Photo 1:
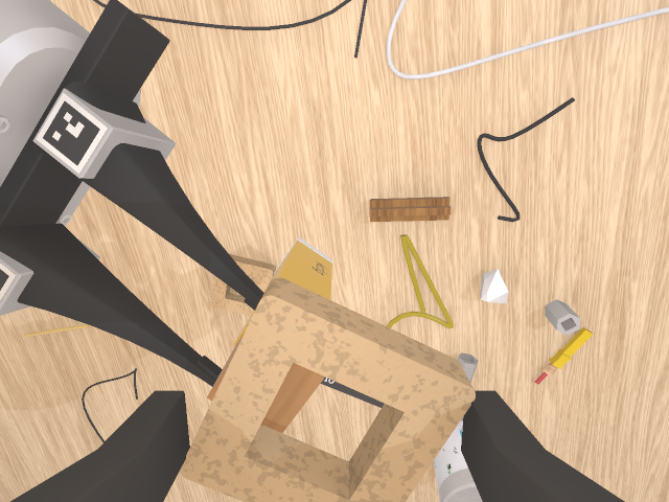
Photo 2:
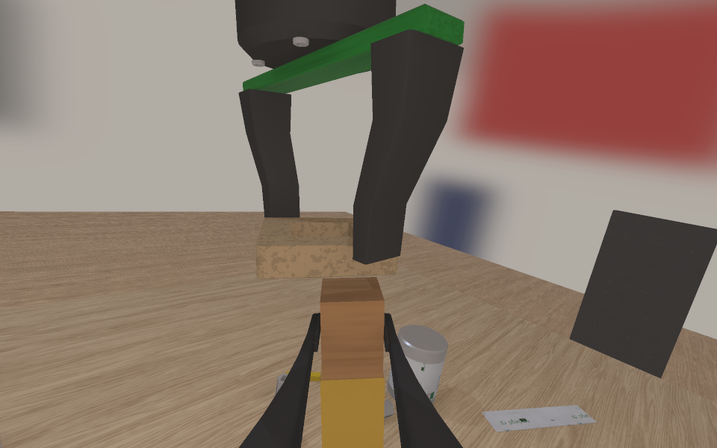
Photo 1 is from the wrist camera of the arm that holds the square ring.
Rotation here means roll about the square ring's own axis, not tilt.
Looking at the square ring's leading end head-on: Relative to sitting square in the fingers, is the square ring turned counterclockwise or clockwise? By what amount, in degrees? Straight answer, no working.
26° counterclockwise
